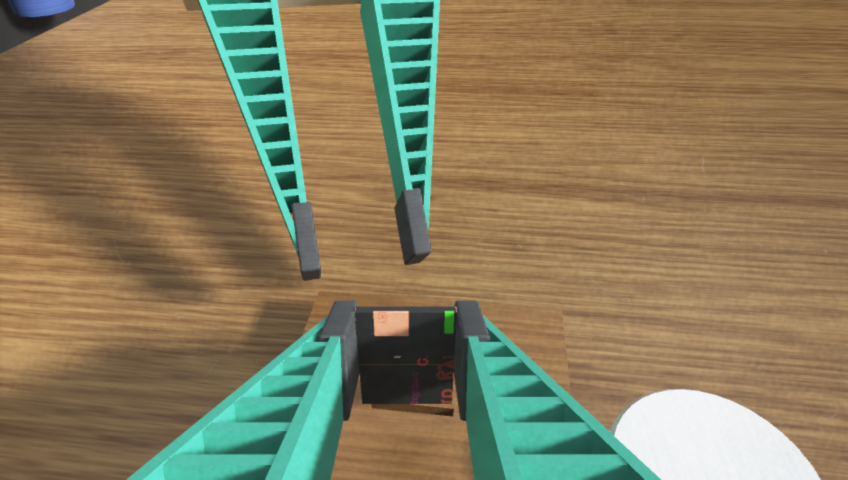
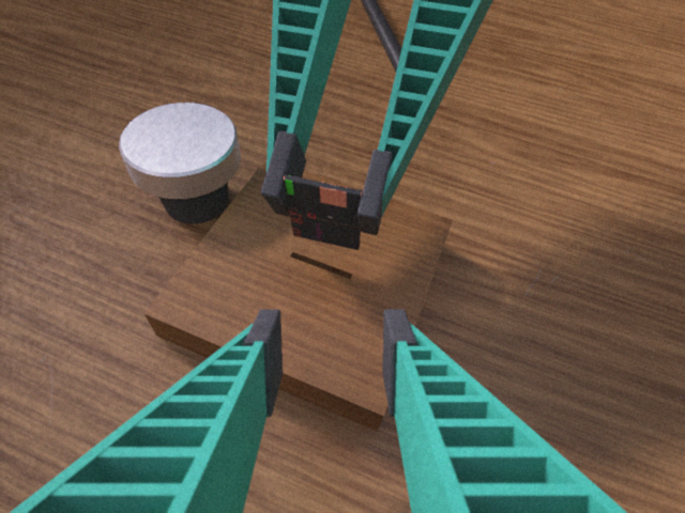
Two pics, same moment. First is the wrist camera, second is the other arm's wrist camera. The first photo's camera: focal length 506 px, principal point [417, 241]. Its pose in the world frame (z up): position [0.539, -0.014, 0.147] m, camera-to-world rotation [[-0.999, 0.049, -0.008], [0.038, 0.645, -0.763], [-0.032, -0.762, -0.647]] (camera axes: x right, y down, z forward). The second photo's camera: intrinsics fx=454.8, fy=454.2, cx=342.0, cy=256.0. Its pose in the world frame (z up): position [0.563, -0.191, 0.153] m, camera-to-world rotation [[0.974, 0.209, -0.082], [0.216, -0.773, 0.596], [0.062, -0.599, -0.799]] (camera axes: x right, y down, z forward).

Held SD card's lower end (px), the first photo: [407, 401]
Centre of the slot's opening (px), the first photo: [411, 408]
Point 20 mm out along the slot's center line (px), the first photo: [408, 366]
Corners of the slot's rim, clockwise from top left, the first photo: [370, 400], [454, 408], [453, 416], [368, 407]
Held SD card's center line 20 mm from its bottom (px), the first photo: [406, 346]
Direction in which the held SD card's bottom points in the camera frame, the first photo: [0.00, 0.85, 0.53]
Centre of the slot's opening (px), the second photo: [321, 265]
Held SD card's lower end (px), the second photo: [326, 241]
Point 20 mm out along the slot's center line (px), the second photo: [322, 230]
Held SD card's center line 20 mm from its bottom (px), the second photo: [324, 208]
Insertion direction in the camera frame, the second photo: [-0.06, 0.60, 0.80]
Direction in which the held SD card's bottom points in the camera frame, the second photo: [0.01, 0.49, 0.87]
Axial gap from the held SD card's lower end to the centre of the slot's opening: 9.9 mm
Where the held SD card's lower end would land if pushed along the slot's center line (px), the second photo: [325, 257]
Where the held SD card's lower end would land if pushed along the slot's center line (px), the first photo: [408, 420]
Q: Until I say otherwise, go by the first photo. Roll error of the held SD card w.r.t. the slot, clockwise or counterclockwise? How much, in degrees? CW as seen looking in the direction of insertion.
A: Counterclockwise, 8 degrees
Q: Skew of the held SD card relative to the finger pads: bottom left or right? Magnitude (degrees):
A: 0 degrees
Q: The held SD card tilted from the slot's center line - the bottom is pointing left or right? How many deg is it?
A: Left, 2 degrees
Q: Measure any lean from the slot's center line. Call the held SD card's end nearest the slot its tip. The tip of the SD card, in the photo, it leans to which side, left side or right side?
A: left
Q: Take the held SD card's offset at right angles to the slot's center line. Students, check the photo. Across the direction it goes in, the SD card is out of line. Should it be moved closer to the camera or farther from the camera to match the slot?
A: Farther
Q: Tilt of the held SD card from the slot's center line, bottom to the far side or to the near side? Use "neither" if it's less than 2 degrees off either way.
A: Near side
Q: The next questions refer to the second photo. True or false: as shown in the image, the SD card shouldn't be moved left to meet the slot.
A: False
